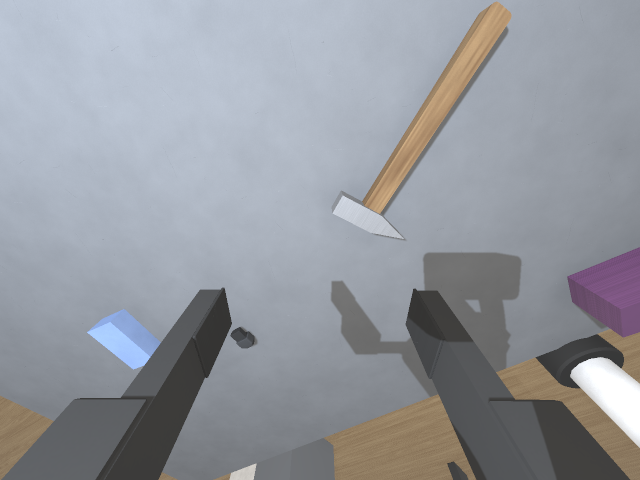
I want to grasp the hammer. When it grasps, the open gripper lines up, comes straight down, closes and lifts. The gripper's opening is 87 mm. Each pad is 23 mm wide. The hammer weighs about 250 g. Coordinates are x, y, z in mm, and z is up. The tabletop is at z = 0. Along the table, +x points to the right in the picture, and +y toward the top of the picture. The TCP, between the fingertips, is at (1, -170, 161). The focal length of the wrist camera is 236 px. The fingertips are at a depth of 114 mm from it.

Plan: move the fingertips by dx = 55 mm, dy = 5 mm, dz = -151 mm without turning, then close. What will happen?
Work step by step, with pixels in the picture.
Open fingertips: (330, 203) and (413, 203)
Their height above the table: 9 mm
Way in: clear.
The fingers overlap it by 12 mm from their tips.
Width at the pads: 59 mm
Once gripped, the pads press on it about 10° from head-on.
Weight: about 250 g
Center of mass: (370, 205), 11 mm horizontally from the middle of where it's gripped
The pads can hold that.
Answer: It's held firmly, and lifts cleanly.
